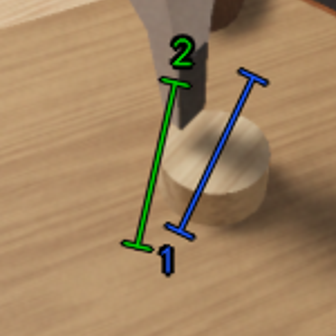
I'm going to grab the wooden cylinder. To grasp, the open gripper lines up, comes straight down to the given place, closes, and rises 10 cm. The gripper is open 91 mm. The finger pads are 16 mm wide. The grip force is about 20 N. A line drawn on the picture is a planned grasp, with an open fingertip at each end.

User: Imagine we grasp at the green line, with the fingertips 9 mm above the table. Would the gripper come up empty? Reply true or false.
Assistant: true
